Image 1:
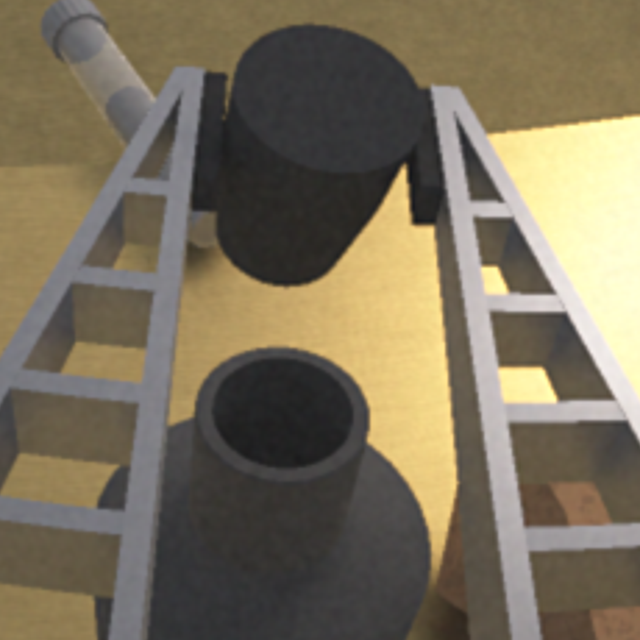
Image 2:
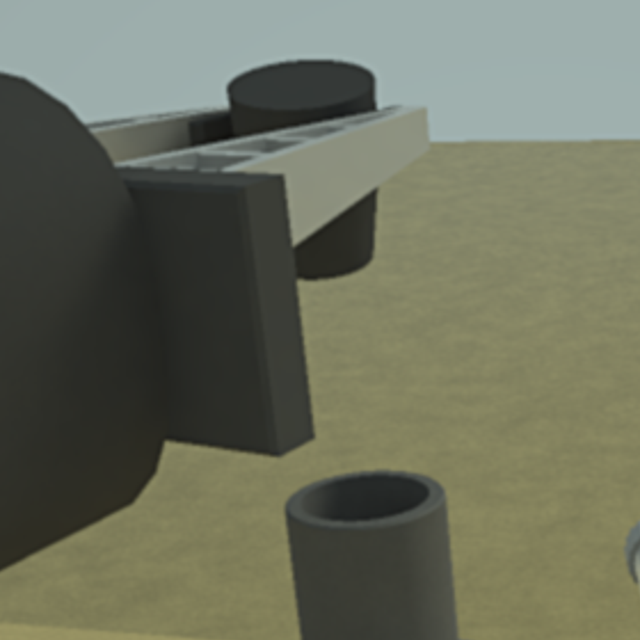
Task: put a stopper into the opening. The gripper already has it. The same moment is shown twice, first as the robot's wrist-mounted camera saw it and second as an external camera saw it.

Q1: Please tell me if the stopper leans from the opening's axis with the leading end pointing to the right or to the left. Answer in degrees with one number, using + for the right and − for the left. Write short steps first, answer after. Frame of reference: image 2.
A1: Leading end at (320,257)
20 mm back along its center line: (304,116)
If it were straight, that would be at (304,109)
The difference has a component of 0.0 px to the left
At about 7.64 px/mm, that's 0.0 / 7.64 = 0.0 mm
Its top leans asin(0.0 / 20) = 0° that way
So: 0
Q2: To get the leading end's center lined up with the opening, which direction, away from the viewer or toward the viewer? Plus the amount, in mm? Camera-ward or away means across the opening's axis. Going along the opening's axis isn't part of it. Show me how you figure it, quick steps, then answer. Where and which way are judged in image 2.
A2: Image 2: leading end at (320,257), opening at (365,497)
Image 1: leading end at (279,232), opening at (283,411)
Let g be the gap along the axis, d the offset away from image 2's camera, and s the offset to the right in image 2
s ≈ -2.6 mm
In image 2 it looks 33.3 mm out along the axis: 0.94 g + 0.35 d = 33.3
In image 1 it looks -3.4 mm across the axis (right is positive): -0.69 d + 0.73 s = -3.4
Solving: g = 34.6 mm, d = 2.2 mm
So: 2.2 mm toward
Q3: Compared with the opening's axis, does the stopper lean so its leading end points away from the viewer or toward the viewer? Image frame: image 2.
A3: Away
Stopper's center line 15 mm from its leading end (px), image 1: (309,153)
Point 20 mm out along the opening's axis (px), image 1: (297,318)
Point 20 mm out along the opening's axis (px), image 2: (350,363)
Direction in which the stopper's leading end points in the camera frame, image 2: [0.03, 0.83, 0.56]
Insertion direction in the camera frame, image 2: [0.06, 0.92, 0.39]
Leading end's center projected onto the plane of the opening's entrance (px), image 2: (346,493)
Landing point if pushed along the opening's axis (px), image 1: (257,408)
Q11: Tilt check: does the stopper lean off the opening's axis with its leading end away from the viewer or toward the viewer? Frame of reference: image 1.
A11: Away
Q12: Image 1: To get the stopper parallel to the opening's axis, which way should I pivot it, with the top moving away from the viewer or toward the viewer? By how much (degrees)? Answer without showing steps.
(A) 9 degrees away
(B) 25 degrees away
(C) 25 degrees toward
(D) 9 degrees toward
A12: A
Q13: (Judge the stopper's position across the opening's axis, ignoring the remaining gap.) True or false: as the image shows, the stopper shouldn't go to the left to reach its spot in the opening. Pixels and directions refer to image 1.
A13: True
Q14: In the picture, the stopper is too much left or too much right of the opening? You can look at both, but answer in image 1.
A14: Too much left
